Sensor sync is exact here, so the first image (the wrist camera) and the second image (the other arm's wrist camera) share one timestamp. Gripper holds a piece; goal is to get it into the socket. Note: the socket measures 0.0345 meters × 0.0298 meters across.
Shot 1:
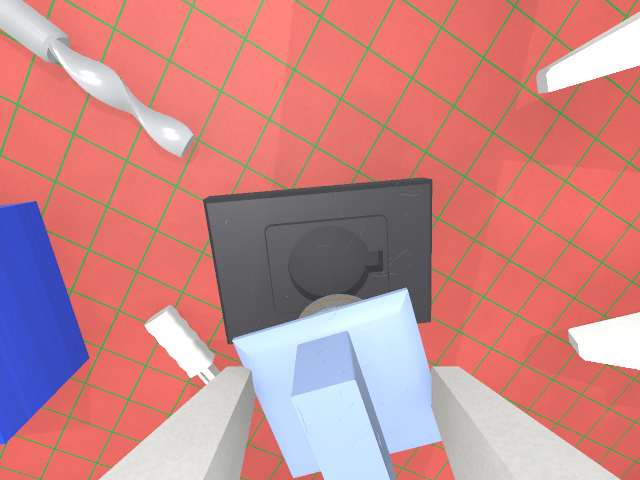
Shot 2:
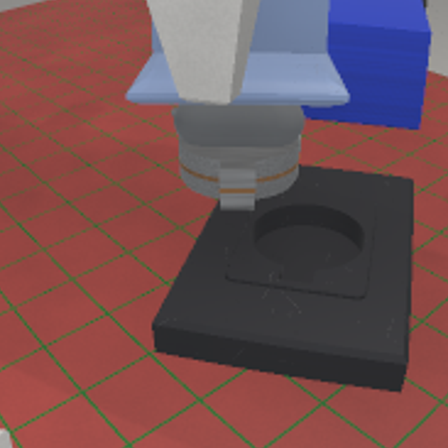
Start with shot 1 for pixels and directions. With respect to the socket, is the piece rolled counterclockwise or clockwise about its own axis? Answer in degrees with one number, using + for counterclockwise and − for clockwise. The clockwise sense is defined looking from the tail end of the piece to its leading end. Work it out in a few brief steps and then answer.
Across its leading end, its midline runs from (292, 346) to (386, 319)
Matched to the socket, that would run from (290, 336) to (388, 329)
So it's rolled about 13° counterclockwise
Answer: 13
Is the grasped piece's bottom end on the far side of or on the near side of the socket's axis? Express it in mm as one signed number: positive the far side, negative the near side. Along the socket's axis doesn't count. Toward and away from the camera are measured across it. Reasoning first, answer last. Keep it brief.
Shot 1: leading end at (339, 333), socket at (329, 266)
Shot 2: leading end at (239, 175), socket at (308, 234)
Let g be the gap along the axis, d the offset away from shot 1's camera, and s the offset to the right in shot 1
s ≈ -2.9 mm
In shot 1 it looks 22.0 mm out along the axis: 0.35 g + 0.94 d + 0.03 s = 22.0
In shot 2 it looks 13.7 mm out along the axis: 0.83 g - 0.03 d - 0.56 s = 13.7
Solving: g = 15.2 mm, d = 17.8 mm
Answer: 17.8
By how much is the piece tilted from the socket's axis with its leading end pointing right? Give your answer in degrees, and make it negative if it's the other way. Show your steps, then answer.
Leading end at (339, 333)
30 mm back along its center line: (346, 398)
If it were straight, that would be at (355, 397)
The difference has a component of 9.2 px left
At about 4.09 px/mm, that's 9.2 / 4.09 = 2.2 mm
Its tail end leans asin(2.2 / 30) = 4° that way, so its leading end points right
Answer: 4
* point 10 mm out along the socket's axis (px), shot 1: (332, 276)
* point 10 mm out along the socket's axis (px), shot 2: (310, 201)
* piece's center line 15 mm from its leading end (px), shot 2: (239, 118)
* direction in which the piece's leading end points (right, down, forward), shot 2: [-0.01, 0.87, 0.49]
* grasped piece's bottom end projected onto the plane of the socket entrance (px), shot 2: (239, 226)
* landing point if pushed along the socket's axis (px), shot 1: (333, 311)
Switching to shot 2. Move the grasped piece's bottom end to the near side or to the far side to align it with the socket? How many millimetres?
3.1 mm to the near side
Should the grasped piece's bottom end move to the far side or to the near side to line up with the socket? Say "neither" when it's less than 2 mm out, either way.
near side
